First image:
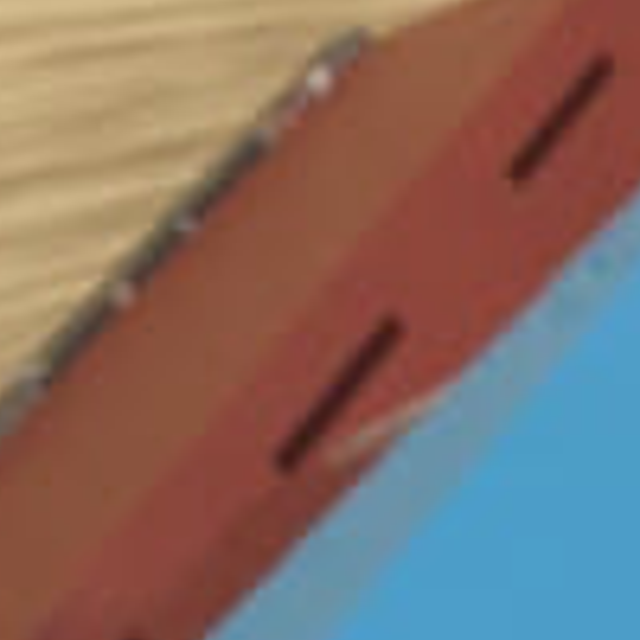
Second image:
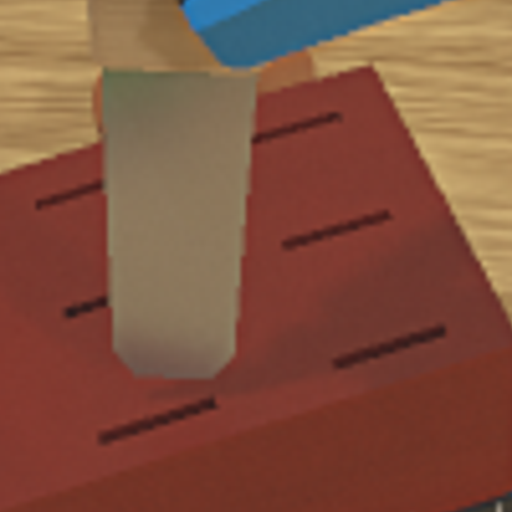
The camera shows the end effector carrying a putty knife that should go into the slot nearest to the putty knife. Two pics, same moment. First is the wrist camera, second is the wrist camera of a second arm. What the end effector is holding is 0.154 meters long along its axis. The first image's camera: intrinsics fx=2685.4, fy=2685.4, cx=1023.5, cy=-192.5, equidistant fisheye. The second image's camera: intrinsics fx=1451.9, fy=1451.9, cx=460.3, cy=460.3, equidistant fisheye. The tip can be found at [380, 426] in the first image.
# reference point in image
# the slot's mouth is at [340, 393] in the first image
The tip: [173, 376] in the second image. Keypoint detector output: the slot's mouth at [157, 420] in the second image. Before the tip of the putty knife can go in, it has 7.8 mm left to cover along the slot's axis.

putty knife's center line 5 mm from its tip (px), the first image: [407, 414]
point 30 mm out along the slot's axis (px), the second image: [121, 303]
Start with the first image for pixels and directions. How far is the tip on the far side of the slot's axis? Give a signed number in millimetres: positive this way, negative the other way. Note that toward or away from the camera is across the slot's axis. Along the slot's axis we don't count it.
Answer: -3.4
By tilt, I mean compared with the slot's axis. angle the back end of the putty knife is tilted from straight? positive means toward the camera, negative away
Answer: +11°
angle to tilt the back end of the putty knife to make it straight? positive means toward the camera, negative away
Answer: -11°
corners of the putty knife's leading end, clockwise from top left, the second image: [135, 373], [211, 375], [211, 379], [135, 376]
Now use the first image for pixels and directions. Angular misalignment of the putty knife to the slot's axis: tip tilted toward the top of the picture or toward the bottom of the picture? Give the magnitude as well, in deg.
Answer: down, 4°
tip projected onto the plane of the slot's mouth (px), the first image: [324, 443]
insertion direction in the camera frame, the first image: [-0.77, 0.34, 0.54]
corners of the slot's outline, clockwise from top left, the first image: [391, 309], [408, 331], [288, 482], [269, 460]
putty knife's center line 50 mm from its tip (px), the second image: [176, 177]
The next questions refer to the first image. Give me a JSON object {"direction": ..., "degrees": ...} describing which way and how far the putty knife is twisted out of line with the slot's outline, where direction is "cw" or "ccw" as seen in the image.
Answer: {"direction": "cw", "degrees": 17}
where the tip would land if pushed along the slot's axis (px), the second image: [181, 404]
